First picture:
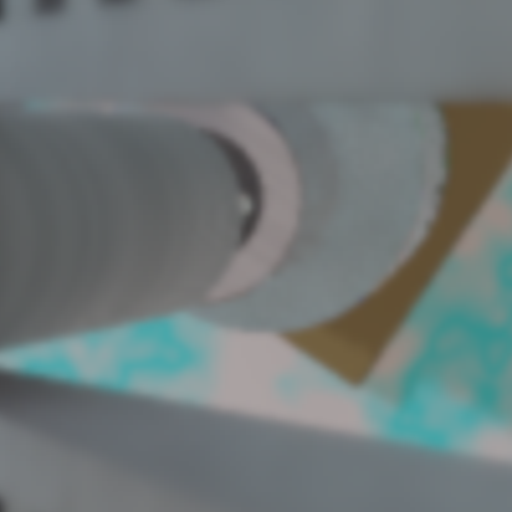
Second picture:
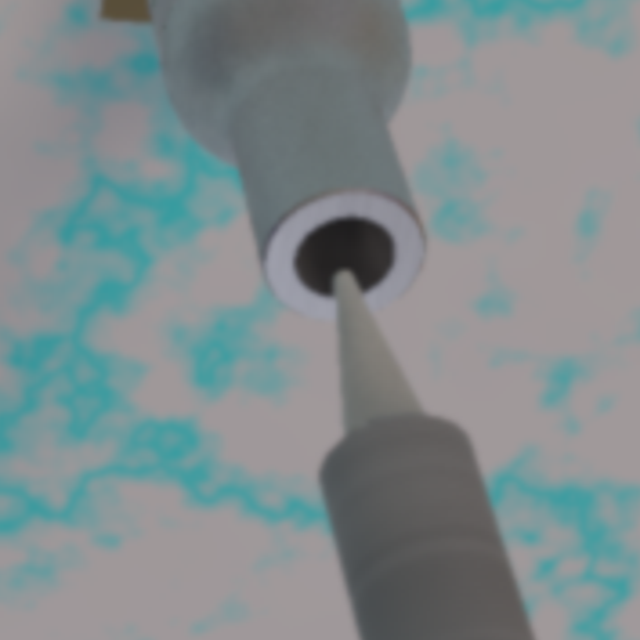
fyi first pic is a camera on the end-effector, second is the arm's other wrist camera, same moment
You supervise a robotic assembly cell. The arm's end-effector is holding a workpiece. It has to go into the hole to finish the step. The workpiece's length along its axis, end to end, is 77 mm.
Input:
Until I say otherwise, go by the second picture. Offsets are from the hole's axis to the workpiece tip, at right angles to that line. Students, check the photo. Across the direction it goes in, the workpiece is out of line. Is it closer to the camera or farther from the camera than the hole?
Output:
Closer

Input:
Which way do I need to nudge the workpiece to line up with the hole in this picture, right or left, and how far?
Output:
Right, 1 mm

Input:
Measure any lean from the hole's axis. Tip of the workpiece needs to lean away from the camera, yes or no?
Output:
Yes

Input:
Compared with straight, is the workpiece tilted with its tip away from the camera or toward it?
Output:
It's tilted with its tip toward the camera.
